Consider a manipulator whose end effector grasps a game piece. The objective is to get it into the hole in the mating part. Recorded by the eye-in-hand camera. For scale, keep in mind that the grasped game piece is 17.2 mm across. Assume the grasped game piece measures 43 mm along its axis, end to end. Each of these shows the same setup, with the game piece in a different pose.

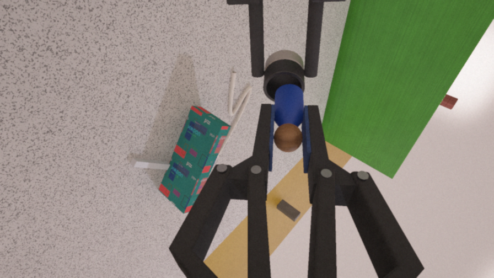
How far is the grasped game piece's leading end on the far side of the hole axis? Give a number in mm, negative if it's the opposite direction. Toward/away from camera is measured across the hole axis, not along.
1.1

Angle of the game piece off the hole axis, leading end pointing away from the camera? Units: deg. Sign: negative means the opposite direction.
1

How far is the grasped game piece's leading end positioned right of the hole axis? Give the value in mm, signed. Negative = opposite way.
3.4

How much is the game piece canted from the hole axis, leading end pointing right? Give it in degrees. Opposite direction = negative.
1

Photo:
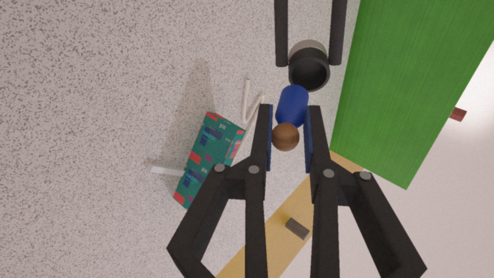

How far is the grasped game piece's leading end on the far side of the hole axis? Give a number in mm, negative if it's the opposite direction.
4.2

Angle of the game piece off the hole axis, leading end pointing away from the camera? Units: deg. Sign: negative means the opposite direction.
0

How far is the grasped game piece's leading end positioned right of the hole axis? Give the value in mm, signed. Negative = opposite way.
-9.3

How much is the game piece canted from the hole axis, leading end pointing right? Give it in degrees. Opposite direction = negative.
10
